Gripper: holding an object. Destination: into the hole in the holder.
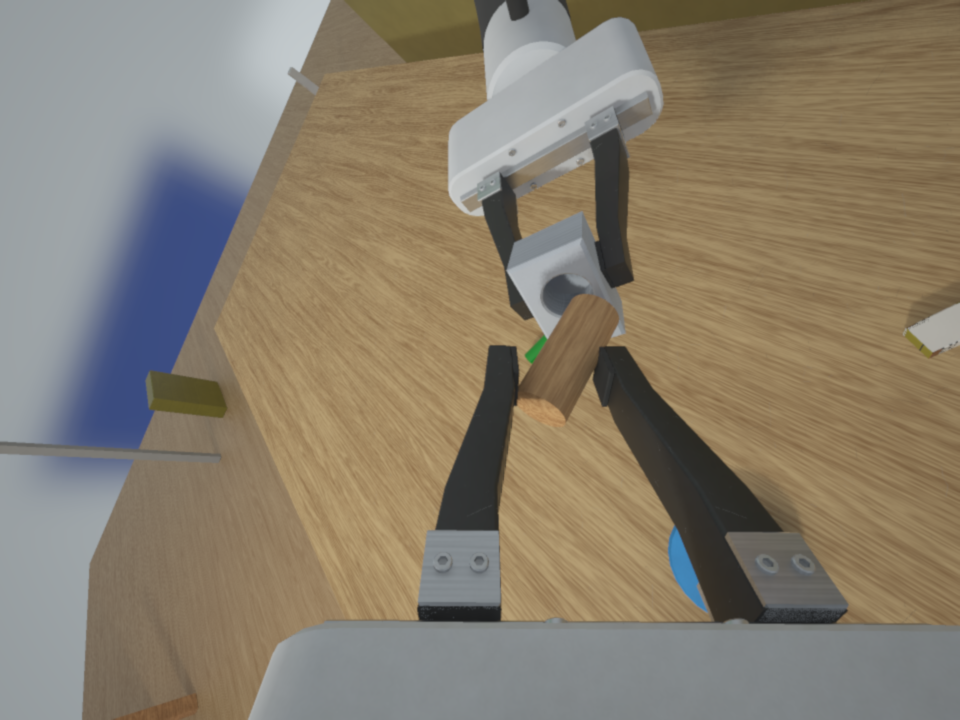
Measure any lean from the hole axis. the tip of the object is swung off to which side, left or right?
right

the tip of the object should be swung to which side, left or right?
left

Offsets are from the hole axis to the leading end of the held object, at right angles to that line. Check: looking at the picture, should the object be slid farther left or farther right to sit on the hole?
Farther left

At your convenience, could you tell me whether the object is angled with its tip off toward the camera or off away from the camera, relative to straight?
Toward
